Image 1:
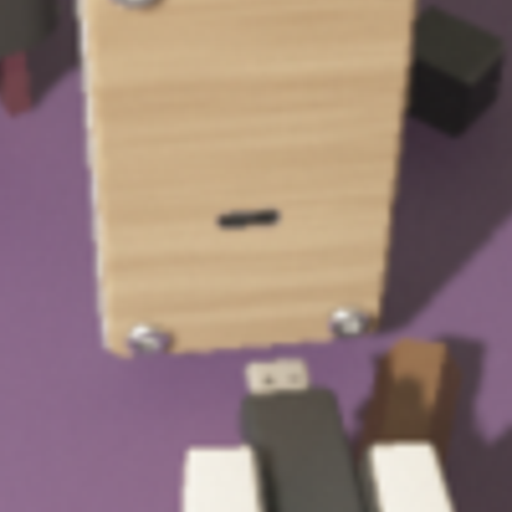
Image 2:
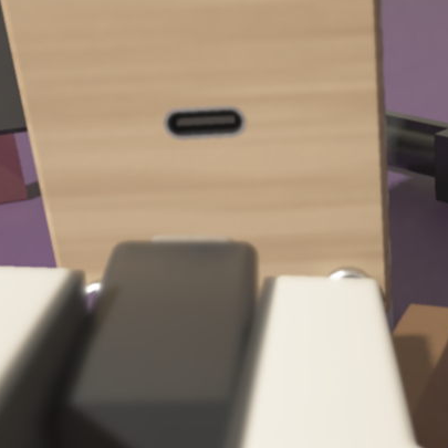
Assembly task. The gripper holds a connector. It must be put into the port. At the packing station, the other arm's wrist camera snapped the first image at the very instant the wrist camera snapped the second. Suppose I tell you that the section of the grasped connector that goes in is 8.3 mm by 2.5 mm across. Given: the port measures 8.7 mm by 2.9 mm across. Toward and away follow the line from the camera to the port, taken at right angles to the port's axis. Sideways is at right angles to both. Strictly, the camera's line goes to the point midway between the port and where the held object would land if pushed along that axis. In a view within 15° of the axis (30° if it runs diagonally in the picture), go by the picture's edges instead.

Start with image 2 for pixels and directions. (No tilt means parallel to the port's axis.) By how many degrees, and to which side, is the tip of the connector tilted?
3° to the left
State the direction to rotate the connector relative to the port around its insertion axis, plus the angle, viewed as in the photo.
counterclockwise, 5°
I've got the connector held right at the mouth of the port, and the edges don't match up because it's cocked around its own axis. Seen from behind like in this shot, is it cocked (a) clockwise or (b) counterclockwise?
a
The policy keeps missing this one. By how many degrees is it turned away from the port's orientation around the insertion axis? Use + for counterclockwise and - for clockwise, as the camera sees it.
-5°
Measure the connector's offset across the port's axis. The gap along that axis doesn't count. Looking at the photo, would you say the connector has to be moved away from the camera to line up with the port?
No
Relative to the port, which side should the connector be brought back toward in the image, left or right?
Left
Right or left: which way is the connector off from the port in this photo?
It's off to the right.
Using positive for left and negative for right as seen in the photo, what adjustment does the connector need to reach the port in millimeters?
+3 mm
